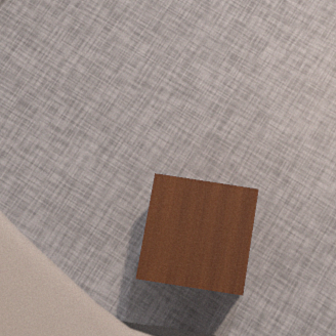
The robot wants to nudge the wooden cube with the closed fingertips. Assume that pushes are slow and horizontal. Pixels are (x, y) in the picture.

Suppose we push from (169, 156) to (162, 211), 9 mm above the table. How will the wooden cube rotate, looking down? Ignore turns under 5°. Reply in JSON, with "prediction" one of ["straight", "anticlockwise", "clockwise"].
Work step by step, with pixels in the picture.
In the picture, it goes mostly down.
The center of mass is at (200, 237).
The push's line passes left of the center of mass.
Pushing down, left of the center of mass, turns it counterclockwise.
Answer: {"prediction": "anticlockwise"}
